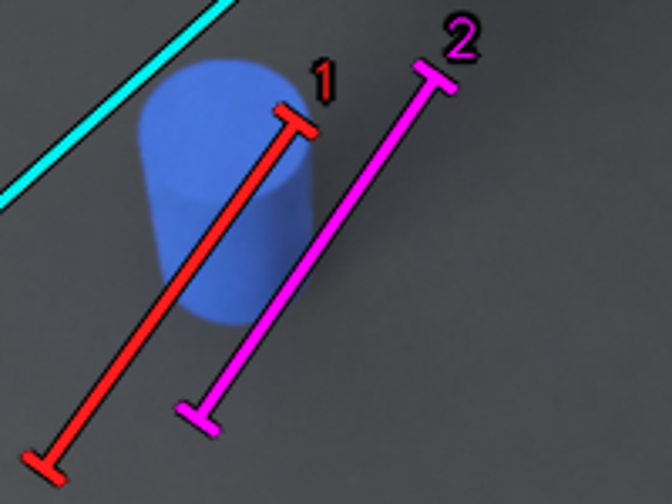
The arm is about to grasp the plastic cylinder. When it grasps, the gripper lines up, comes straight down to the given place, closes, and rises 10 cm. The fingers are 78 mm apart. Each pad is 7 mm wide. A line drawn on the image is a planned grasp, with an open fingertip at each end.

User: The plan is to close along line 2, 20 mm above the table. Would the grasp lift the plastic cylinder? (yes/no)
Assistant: no
